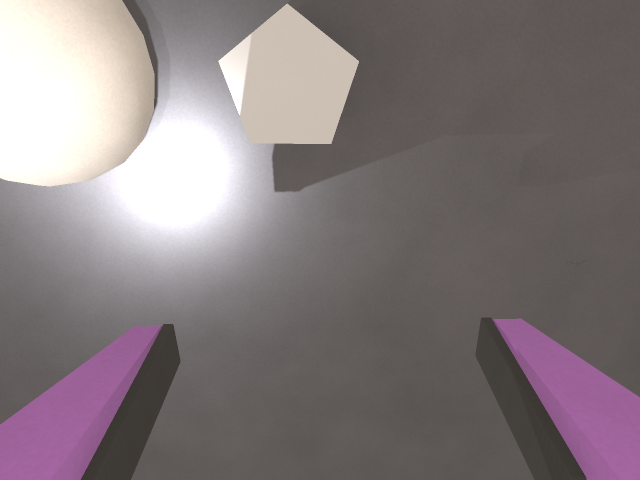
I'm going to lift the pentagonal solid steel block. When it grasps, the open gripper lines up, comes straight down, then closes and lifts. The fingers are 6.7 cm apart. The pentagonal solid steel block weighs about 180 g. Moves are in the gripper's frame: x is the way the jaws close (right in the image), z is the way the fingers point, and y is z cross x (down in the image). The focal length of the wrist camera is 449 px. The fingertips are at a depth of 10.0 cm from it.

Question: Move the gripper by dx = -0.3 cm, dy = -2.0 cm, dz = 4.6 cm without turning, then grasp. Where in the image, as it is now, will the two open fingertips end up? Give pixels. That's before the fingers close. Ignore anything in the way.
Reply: (202, 190) and (427, 185)

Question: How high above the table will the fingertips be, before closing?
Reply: 1.8 cm

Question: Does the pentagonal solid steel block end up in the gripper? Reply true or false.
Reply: false

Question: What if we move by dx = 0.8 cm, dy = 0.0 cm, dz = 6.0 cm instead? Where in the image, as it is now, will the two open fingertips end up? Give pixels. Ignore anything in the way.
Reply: (250, 232) and (445, 227)
